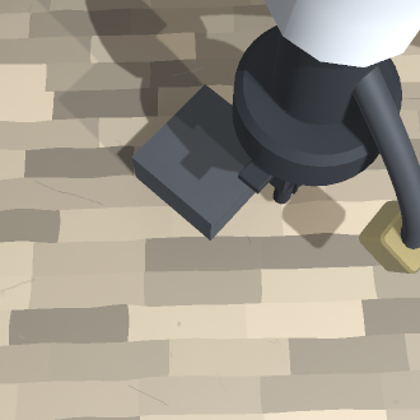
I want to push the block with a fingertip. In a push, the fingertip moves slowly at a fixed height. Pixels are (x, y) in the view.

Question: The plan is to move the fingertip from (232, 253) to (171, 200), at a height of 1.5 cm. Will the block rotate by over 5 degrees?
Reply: Yes.
